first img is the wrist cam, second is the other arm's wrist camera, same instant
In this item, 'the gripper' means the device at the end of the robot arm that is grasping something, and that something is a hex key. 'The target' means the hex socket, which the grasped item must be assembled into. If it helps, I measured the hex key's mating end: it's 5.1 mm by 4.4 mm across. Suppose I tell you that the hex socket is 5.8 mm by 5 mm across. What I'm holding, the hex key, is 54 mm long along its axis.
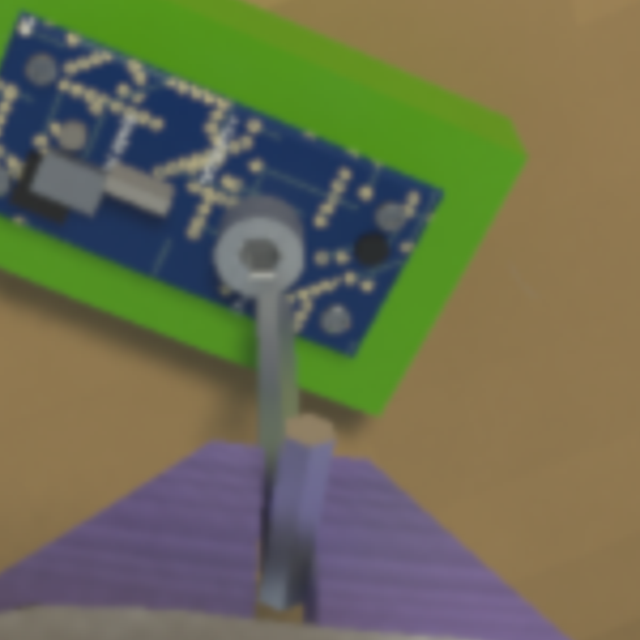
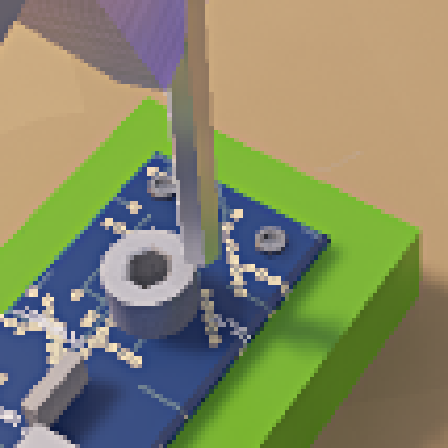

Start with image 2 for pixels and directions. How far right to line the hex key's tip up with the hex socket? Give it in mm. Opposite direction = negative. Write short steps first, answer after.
Tip at (200, 252), hex socket at (148, 266)
Gap along the axis ≈ 1.4 mm
Pushed straight in, it lands at (202, 259)
Its miss has a component of 54.5 px right
Scale that way ≈ 8.33 px/mm
Offset = 54.5 / 8.33 = 6.5 mm
Answer: -6.5
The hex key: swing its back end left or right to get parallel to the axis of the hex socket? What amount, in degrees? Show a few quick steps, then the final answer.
Tip at (200, 252)
30 mm back along its center line: (186, 78)
If it were straight, that would be at (174, 82)
The difference has a component of 13.1 px right
At about 9.54 px/mm, that's 13.1 / 9.54 = 1.4 mm
Its back end leans asin(1.4 / 30) = 3° that way, so its tip points left
Answer: 3° left
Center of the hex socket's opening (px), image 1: (259, 257)
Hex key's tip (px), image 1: (274, 305)
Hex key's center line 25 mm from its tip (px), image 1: (278, 418)
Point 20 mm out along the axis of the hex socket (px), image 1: (256, 335)
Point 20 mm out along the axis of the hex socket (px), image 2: (126, 160)
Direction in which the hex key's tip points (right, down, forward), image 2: [-0.03, 0.68, 0.73]
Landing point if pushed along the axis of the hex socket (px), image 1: (274, 300)
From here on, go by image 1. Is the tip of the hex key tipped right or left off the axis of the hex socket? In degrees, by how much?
1° left
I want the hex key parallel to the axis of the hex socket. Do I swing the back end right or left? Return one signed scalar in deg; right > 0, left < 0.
-1
